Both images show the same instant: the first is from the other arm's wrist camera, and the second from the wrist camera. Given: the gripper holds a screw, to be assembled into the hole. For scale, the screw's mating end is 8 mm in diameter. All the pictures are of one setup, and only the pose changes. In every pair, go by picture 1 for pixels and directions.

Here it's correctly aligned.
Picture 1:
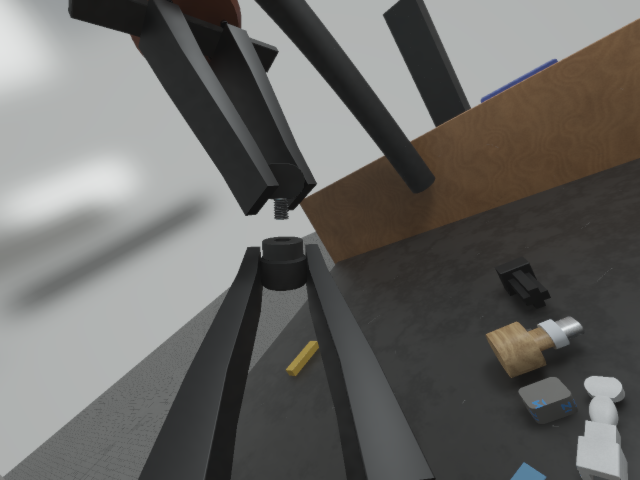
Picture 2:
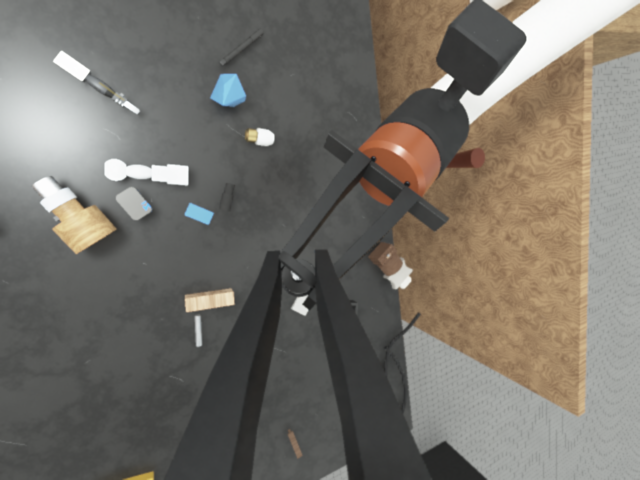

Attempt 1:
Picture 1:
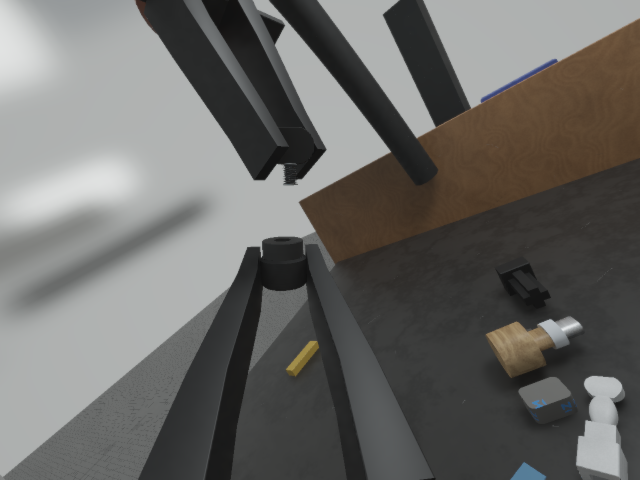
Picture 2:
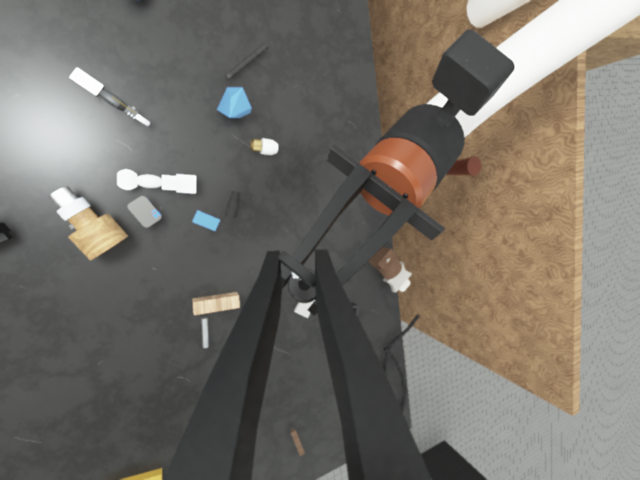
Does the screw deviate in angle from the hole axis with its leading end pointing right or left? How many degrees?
0°

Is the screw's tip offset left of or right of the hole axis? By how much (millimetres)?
5.2 mm right
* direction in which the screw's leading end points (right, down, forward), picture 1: [0.02, 0.98, 0.19]

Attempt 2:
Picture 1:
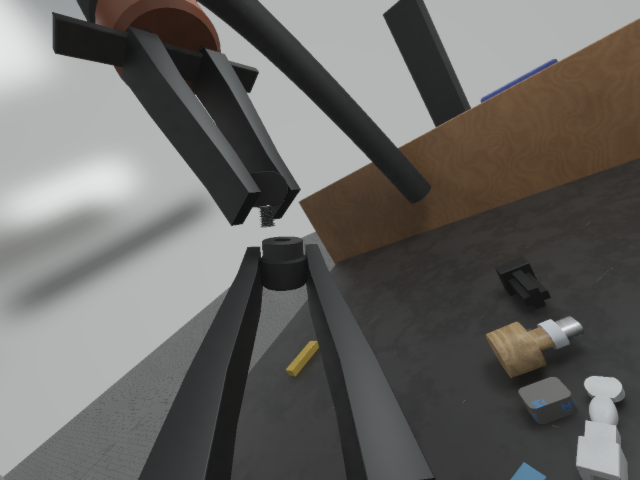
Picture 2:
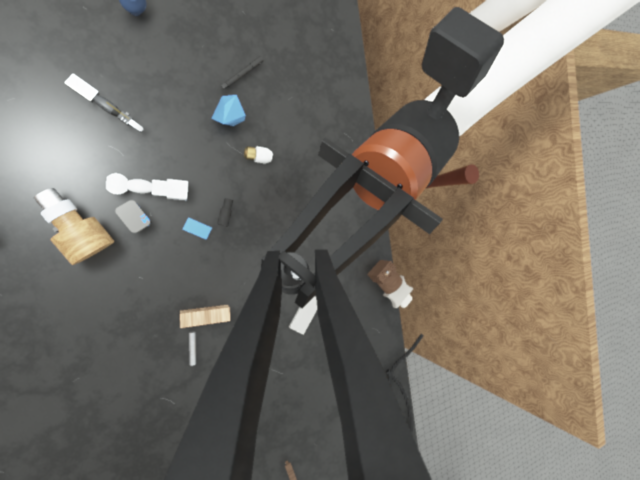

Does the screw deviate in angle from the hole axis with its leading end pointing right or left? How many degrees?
4° right

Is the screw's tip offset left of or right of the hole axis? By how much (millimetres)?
7.1 mm left
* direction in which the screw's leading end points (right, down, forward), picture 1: [0.11, 0.99, 0.12]

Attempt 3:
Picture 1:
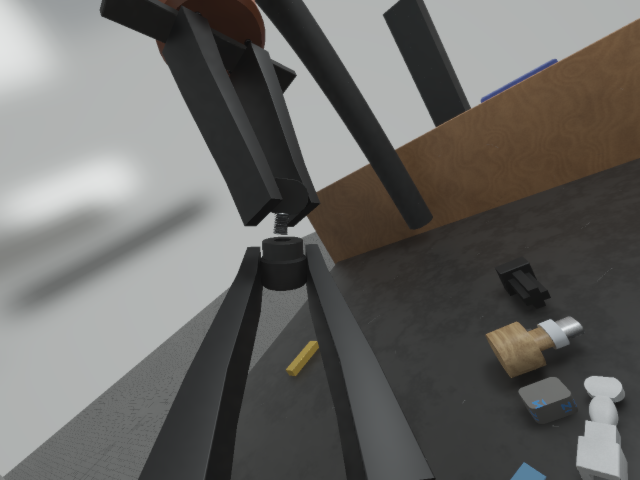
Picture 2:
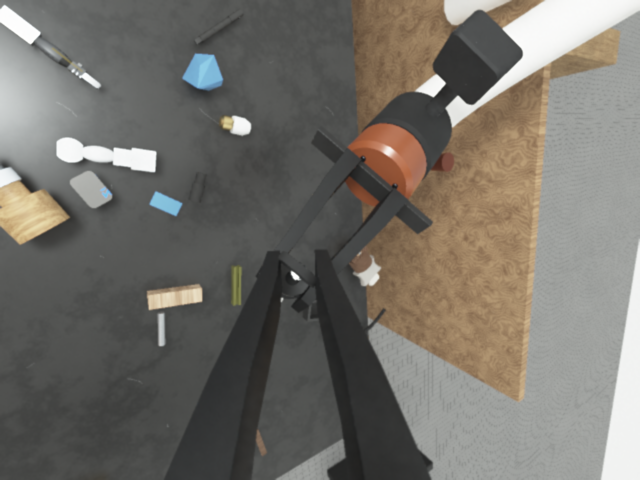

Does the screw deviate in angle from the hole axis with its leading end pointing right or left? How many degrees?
7° left

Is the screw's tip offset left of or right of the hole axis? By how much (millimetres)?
0.9 mm left
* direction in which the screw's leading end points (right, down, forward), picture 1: [-0.10, 0.99, 0.11]

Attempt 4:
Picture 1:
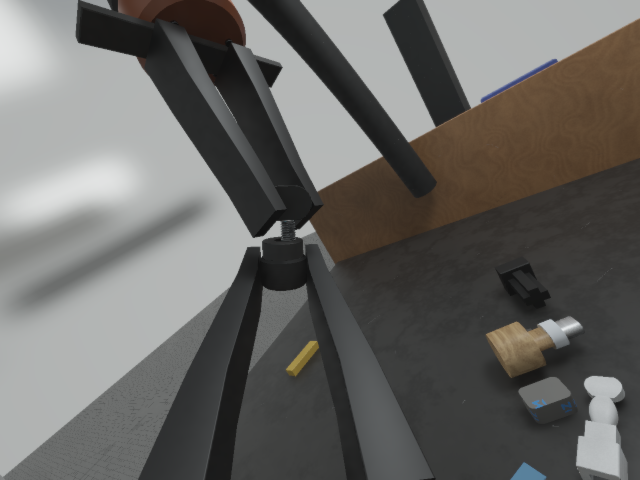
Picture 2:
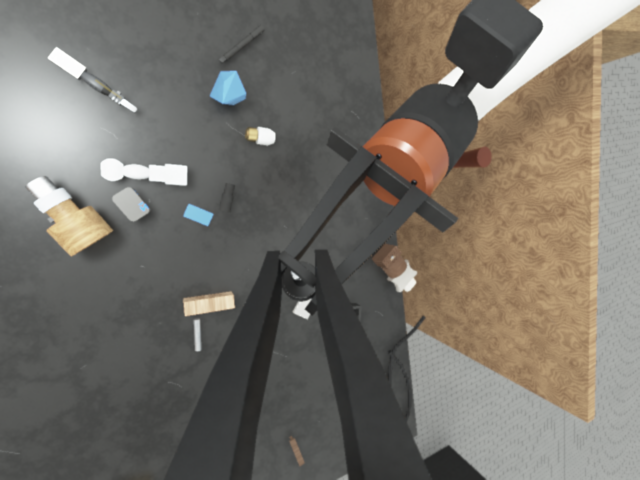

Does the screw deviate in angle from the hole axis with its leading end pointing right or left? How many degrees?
0°

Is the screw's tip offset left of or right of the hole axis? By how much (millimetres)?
3.2 mm right
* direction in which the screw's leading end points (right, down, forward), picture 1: [0.03, 0.98, 0.19]
